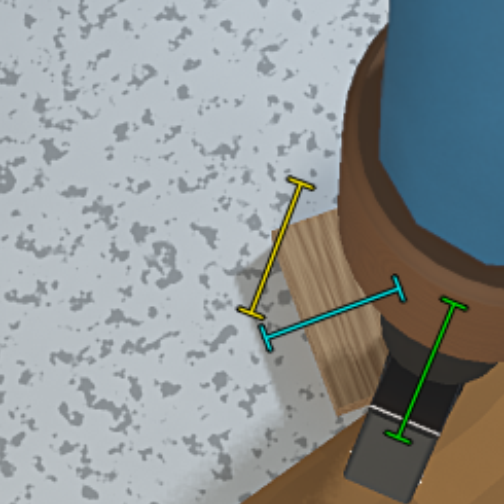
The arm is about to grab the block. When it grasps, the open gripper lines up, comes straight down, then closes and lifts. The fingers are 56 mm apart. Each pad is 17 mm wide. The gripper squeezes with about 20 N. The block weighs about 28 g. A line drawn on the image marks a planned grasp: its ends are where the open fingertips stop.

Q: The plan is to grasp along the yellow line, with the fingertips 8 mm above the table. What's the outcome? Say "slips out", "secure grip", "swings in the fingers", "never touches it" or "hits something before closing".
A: slips out
